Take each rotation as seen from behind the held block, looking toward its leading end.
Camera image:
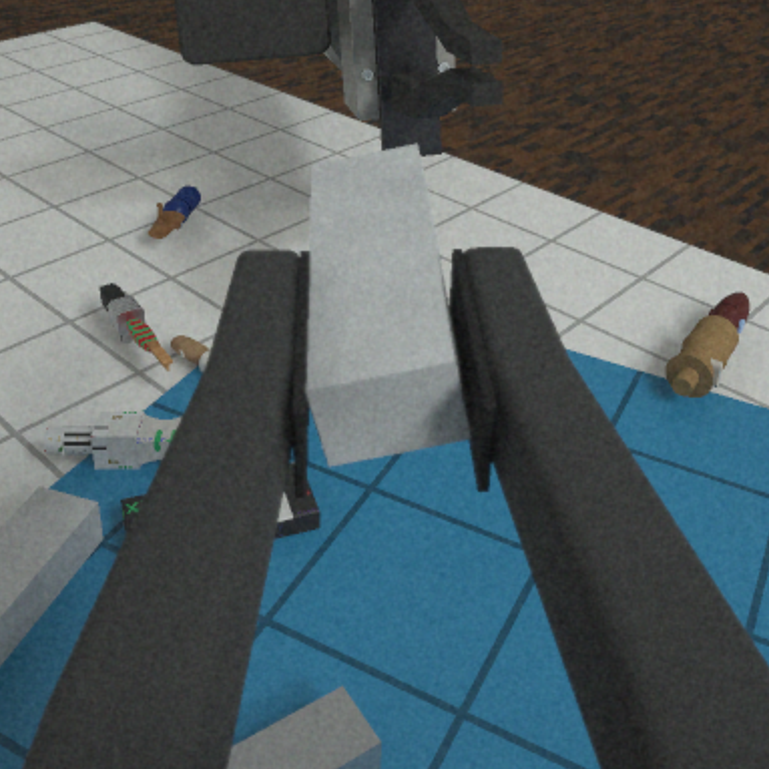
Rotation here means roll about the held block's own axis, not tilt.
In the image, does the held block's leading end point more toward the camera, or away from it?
away
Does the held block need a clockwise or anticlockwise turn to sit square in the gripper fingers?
clockwise
